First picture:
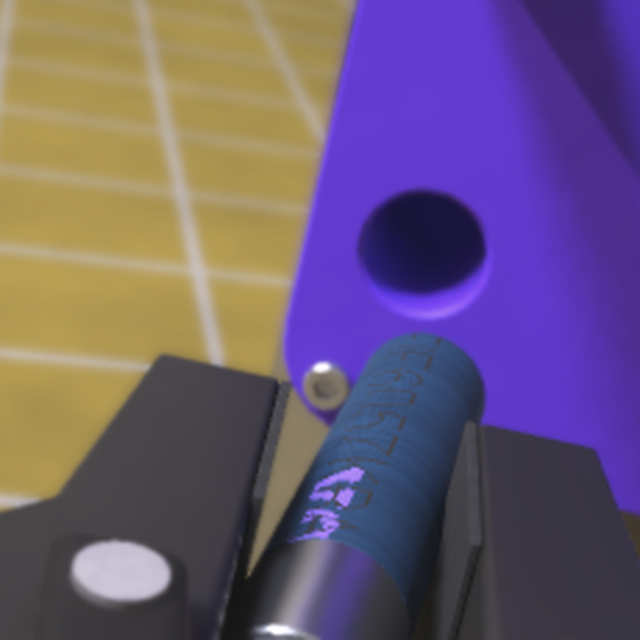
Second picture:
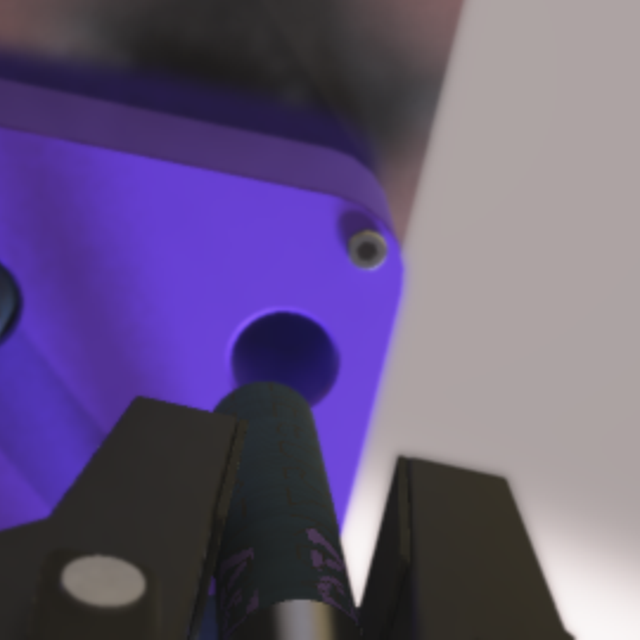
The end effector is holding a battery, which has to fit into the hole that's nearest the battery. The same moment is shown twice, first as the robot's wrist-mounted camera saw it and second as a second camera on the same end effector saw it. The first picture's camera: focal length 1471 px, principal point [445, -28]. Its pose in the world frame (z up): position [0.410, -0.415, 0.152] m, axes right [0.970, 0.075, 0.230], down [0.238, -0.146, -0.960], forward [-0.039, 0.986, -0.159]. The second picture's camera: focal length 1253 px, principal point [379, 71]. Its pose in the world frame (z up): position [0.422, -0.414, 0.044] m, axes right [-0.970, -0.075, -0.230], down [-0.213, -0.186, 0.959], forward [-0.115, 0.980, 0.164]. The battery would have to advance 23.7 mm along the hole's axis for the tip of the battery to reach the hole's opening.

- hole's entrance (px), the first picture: [424, 253]
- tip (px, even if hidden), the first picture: [423, 392]
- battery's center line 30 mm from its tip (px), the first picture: [340, 584]
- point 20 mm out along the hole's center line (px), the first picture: [403, 332]
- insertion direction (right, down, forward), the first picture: [0.08, -0.15, 0.99]
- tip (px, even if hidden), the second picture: [261, 429]
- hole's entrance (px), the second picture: [282, 362]
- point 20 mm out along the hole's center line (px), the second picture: [282, 444]
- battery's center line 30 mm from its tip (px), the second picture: [288, 627]
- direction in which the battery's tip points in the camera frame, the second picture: [-0.16, -0.21, 0.97]
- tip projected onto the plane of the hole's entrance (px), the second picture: [264, 333]
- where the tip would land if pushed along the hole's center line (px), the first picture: [445, 289]

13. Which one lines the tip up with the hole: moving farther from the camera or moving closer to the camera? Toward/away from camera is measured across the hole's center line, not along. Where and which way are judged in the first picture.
closer

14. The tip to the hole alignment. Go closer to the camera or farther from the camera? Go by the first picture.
closer

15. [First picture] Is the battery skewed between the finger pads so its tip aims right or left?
right
